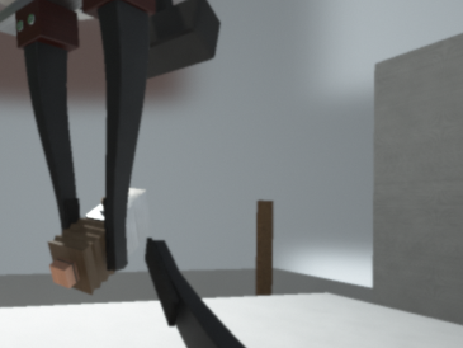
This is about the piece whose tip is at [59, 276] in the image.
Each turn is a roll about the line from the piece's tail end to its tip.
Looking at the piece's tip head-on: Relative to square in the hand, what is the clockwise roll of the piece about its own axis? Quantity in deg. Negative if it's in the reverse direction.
9

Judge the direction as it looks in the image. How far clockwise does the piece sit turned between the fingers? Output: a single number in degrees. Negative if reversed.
9
